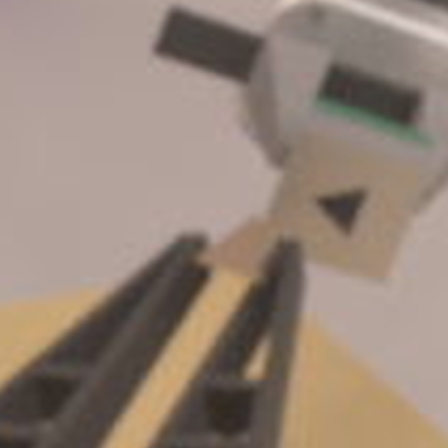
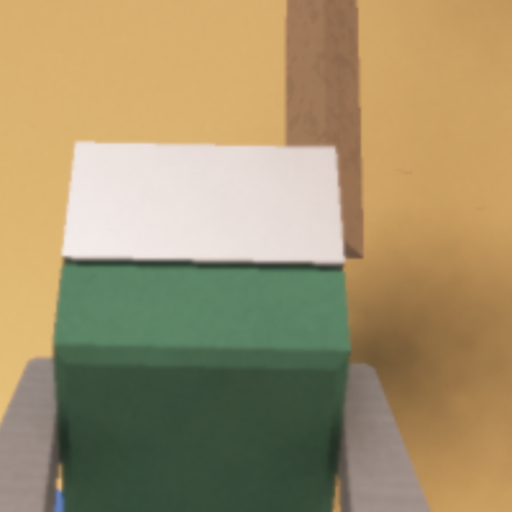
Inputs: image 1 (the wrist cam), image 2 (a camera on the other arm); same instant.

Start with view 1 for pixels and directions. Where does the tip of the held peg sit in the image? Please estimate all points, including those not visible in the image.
[249, 244]
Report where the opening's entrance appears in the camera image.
[343, 208]
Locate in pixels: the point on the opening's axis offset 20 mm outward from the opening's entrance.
[333, 250]
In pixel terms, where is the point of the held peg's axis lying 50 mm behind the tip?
[238, 250]
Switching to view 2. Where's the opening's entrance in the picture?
[203, 235]
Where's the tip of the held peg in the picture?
[325, 247]
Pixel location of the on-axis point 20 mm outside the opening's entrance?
[206, 94]
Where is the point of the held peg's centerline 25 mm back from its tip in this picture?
[322, 28]
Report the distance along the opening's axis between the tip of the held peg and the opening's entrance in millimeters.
7 mm
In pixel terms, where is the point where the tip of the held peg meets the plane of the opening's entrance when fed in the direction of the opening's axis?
[328, 299]
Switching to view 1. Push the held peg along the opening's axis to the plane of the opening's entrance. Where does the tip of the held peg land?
[255, 229]
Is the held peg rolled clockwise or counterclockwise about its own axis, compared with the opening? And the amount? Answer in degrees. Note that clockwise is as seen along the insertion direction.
counterclockwise, 27.1 deg
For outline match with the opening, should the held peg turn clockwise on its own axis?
yes
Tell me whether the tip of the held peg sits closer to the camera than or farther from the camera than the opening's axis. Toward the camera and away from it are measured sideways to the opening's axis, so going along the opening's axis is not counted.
farther
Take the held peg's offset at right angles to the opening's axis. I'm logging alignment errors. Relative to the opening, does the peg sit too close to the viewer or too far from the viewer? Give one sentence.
It sits too far from the viewer.
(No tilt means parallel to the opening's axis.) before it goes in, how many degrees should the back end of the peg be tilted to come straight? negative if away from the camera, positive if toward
-18.7°
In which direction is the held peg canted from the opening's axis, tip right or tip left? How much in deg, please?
left, 0.7 deg
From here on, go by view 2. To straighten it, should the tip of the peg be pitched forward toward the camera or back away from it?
The tip should be pitched forward toward the camera.
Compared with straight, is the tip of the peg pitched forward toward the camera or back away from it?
The tip is pitched back away from the camera.
